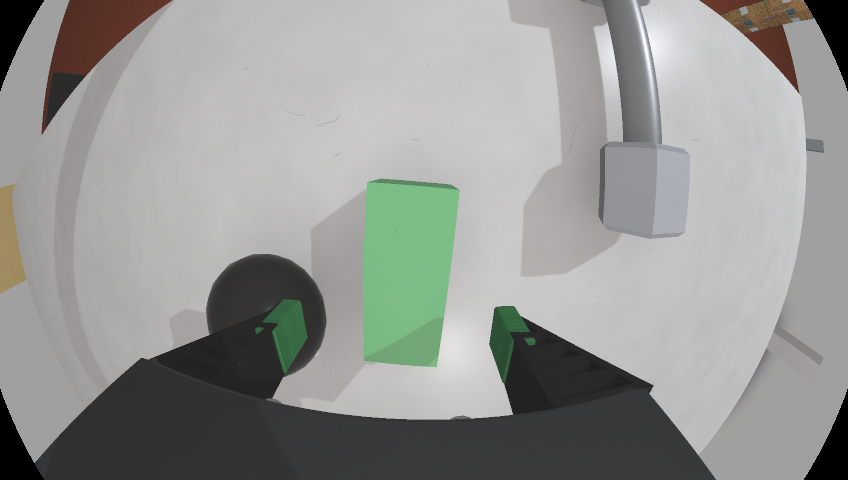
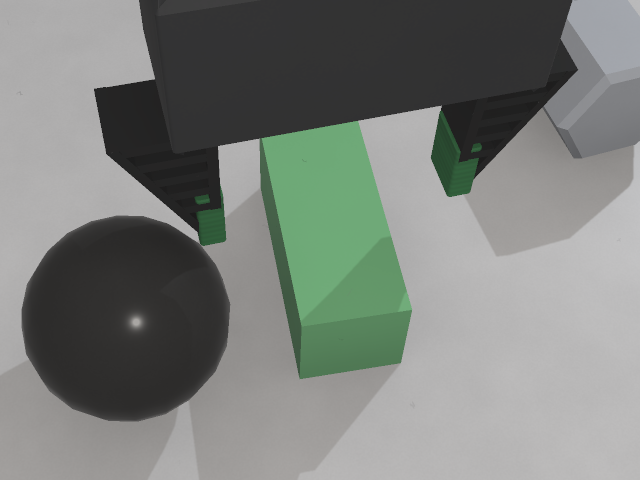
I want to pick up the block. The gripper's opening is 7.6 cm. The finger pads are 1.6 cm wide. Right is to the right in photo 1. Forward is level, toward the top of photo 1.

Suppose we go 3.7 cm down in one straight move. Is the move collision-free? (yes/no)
no
